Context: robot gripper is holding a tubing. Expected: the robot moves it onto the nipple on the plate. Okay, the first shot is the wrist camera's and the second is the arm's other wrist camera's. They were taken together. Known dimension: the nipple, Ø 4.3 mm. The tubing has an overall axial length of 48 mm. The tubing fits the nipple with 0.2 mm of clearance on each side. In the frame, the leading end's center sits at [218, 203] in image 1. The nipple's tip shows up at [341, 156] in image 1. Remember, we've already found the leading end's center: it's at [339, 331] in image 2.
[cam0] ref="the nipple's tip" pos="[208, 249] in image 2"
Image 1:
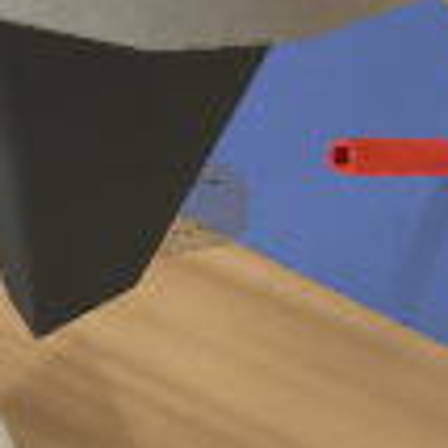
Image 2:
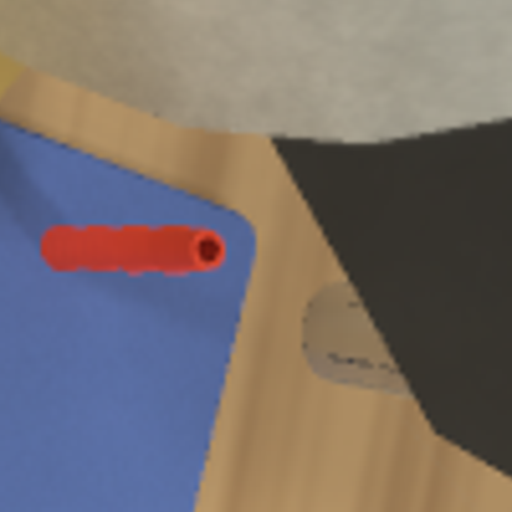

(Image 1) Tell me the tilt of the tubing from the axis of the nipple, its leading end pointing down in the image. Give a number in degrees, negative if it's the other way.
-5
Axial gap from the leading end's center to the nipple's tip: 12.2 mm
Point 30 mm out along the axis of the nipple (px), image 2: [413, 251]
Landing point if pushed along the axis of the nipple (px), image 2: [261, 327]
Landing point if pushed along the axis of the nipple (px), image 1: [284, 202]
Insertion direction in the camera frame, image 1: [0.64, -0.17, 0.75]
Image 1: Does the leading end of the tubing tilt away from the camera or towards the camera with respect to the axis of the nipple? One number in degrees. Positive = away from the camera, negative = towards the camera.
-5
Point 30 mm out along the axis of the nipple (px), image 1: [171, 154]
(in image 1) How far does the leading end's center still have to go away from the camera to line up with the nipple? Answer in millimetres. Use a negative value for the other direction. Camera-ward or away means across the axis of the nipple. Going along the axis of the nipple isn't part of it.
-6.9
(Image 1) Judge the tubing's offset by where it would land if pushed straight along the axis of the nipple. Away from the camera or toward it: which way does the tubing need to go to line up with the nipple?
toward
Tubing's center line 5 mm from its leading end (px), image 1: [187, 208]
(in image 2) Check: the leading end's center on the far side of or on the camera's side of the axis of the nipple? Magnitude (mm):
5.3 mm to the far side
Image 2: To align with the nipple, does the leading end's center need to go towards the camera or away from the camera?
Towards
